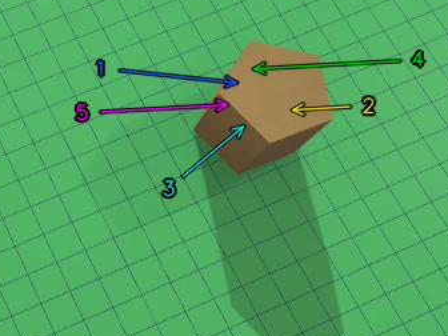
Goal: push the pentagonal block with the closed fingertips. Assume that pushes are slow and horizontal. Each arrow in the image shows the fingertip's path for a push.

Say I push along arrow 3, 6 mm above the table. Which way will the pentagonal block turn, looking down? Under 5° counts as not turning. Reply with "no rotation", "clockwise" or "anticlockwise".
no rotation
